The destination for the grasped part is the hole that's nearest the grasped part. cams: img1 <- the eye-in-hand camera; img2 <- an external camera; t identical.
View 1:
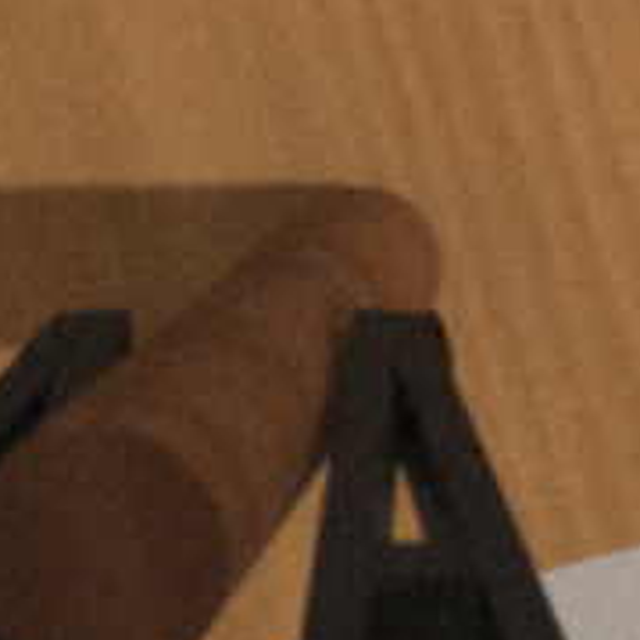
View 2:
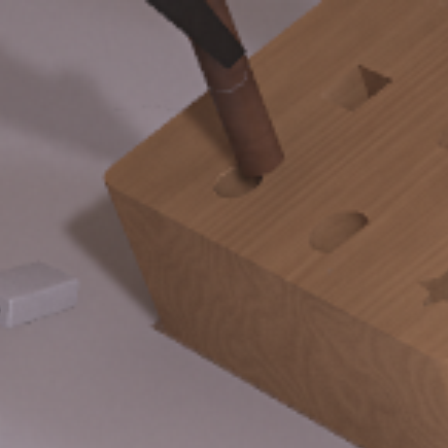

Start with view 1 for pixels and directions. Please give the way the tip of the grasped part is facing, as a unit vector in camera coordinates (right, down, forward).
[0.09, -0.18, 0.98]

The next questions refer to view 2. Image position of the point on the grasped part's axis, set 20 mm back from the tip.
x=232, y=86

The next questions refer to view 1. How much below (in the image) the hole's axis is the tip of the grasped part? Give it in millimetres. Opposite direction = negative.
-6

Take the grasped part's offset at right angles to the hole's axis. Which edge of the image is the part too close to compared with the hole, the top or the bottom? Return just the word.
top

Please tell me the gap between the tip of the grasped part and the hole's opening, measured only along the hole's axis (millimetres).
1 mm

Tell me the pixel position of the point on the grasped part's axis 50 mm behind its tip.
x=151, y=496

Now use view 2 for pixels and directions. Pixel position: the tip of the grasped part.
x=262, y=162

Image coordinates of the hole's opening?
x=238, y=181

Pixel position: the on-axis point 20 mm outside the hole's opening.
x=211, y=108

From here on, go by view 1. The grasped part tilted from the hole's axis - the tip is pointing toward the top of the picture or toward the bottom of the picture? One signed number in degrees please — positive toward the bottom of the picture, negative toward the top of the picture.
0

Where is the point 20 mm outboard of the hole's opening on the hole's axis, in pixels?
x=332, y=446

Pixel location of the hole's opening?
x=362, y=362

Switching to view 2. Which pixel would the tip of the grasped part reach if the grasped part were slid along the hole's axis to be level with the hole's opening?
x=263, y=167

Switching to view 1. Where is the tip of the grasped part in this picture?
x=361, y=267

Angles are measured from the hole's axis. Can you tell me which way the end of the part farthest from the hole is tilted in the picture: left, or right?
Left

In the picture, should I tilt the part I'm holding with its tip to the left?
Yes

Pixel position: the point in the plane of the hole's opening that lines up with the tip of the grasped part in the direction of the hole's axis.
x=363, y=262
